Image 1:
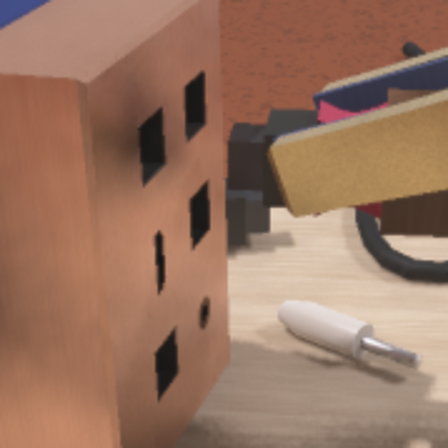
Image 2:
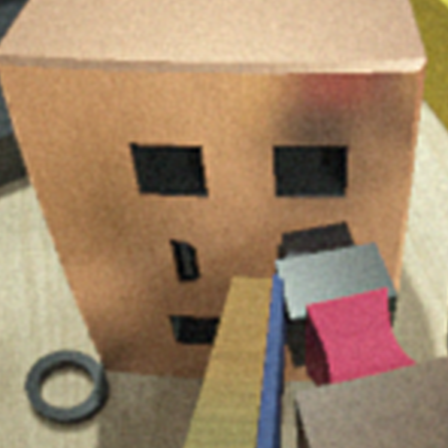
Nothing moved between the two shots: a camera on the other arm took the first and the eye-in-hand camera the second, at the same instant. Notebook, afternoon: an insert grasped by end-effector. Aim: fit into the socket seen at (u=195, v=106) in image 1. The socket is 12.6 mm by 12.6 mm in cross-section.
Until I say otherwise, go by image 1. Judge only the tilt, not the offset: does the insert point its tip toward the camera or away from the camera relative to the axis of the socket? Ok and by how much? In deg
12 degrees toward
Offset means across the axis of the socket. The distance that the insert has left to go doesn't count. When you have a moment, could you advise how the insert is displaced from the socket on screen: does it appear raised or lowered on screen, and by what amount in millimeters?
Lowered, 10.3 mm
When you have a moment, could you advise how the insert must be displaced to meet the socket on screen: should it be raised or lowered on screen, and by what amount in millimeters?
Raised, 10.3 mm
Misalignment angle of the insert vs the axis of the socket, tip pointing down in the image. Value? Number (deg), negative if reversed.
3
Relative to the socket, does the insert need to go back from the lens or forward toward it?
Forward toward the lens, 4.4 mm.
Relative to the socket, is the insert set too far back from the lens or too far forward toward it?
Too far back from the lens, 4.4 mm.
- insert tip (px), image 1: (230, 156)
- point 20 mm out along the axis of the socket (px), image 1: (280, 113)
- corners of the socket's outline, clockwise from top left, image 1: (184, 88), (203, 70), (206, 123), (186, 142)
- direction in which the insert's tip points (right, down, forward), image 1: [-0.99, -0.06, 0.15]
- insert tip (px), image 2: (313, 246)
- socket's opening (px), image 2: (310, 173)
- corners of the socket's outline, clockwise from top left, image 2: (273, 147), (347, 146), (345, 196), (276, 197)
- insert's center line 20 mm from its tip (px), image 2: (344, 335)
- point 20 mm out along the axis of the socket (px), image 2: (313, 258)
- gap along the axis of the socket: 7.9 mm
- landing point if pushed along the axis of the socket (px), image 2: (312, 214)
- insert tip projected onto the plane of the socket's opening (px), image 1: (197, 153)
